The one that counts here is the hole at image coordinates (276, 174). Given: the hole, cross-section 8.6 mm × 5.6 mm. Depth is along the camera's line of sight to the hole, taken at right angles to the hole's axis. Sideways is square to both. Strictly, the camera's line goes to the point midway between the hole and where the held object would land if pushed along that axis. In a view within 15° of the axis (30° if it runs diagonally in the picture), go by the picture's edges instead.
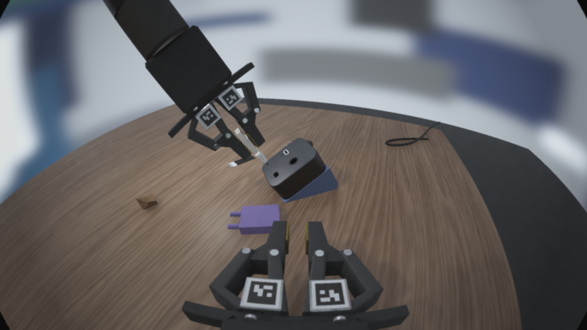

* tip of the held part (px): (267, 163)
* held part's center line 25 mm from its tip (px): (253, 148)
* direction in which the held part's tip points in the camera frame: [0.52, 0.62, 0.59]
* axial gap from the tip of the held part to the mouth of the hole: 9.7 mm
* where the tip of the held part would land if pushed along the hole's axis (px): (272, 169)

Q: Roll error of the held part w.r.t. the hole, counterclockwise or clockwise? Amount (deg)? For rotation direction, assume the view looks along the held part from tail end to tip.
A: Hard to tell from this view: probably between 12.0 deg clockwise and 46.0 deg counterclockwise. I'd look again from closer, or from another side.

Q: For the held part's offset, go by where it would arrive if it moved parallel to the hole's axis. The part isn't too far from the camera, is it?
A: Yes, it is.

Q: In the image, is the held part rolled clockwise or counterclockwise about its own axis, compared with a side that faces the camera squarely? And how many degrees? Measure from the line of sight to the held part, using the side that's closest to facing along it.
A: Hard to tell from this view: probably between 21.0 deg clockwise and 37.0 deg counterclockwise. I'd look again from closer, or from another side.

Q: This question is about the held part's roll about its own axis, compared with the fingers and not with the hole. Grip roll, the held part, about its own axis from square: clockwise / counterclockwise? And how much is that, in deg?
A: Unclear from this view: probably between 15.0 deg clockwise and 43.0 deg counterclockwise. I'd look again from closer, or from another side.

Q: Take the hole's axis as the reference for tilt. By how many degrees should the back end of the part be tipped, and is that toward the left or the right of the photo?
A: 2.3°, toward the right.

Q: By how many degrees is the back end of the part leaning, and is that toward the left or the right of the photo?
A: 2.3°, toward the left.
